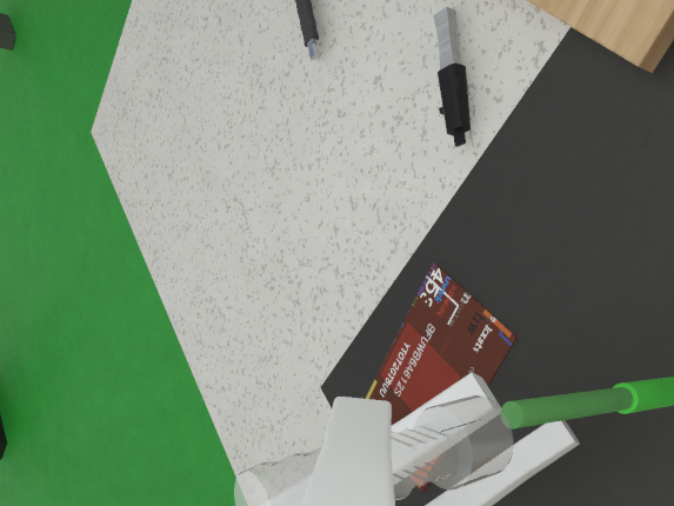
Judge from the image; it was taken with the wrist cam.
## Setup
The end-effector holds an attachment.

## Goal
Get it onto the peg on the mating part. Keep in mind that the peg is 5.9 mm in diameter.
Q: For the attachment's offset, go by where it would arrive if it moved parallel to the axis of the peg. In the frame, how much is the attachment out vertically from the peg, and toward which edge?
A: 3.1 mm, toward the bottom edge
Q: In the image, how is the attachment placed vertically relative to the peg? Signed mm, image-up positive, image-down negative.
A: -3.1 mm
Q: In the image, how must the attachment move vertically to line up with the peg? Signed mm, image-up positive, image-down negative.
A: +3.1 mm
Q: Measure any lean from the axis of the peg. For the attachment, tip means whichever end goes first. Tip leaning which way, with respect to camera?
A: Toward the camera.
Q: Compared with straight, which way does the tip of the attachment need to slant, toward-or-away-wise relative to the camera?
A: Away from the camera
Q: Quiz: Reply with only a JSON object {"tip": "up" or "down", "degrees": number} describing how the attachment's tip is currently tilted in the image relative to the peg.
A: {"tip": "up", "degrees": 6}
